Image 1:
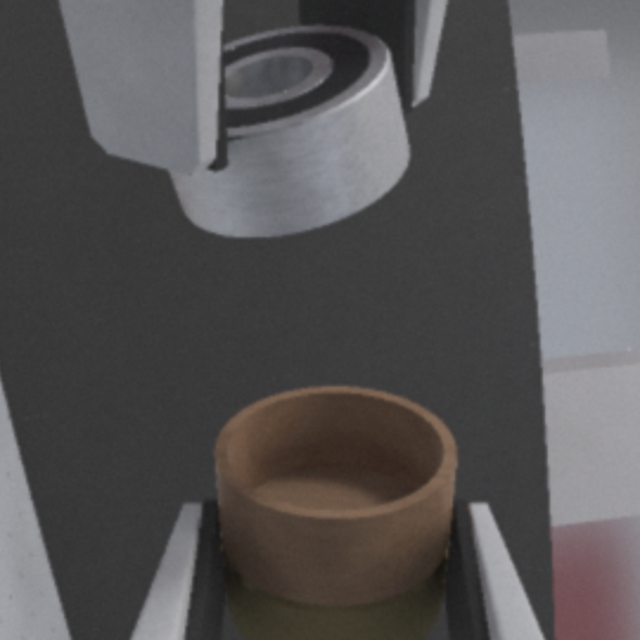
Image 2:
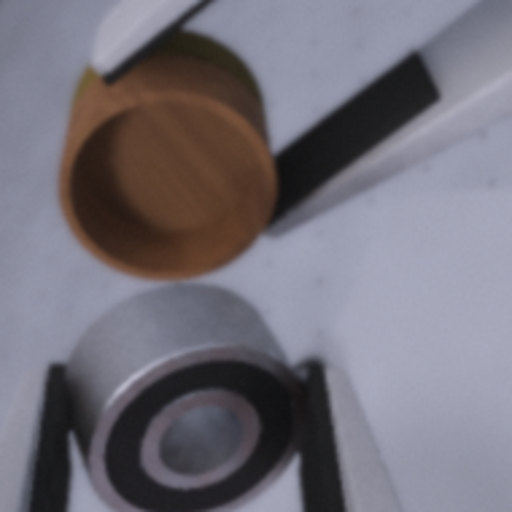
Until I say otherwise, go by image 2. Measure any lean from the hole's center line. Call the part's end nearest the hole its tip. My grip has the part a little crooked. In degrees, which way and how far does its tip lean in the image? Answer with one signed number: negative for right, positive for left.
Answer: 17°

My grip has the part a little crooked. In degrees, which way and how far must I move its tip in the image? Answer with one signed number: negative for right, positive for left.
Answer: -17°

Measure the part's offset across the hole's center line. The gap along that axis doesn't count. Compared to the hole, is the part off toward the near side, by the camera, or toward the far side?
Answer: Toward the far side, 5.7 mm.

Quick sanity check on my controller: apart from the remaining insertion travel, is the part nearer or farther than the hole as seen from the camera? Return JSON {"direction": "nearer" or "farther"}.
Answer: {"direction": "farther"}
